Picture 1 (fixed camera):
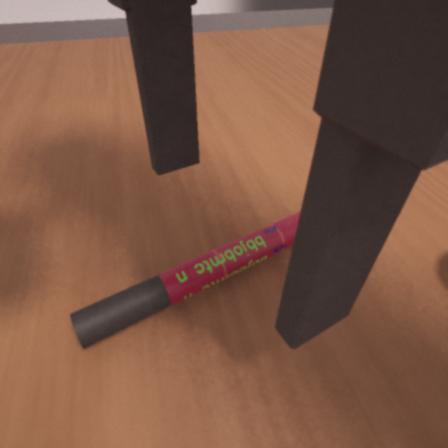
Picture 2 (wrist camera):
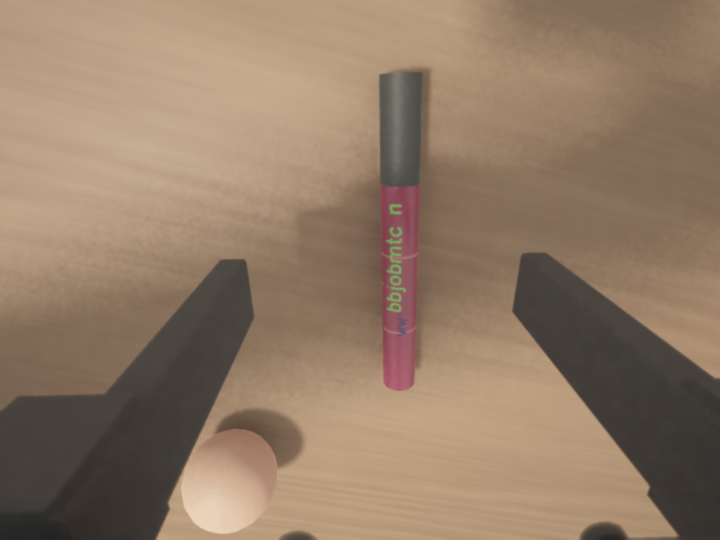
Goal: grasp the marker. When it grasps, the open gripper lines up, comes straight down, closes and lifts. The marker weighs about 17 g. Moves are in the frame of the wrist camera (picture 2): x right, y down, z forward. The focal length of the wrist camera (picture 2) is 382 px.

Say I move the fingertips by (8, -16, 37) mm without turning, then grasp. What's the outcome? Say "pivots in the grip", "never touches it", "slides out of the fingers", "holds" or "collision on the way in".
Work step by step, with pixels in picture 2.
Open fingertips: (291, 249) and (499, 245)
Their height above the table: 5 mm
Way in: clear.
The fingers overlap it by 11 mm from their tips.
Width at the pads: 15 mm
Once gripped, the pads press on it head-on.
Weight: about 17 g
Center of mass: (399, 251), 1 mm horizontally from the middle of where it's gripped
The pads can hold that.
Answer: holds
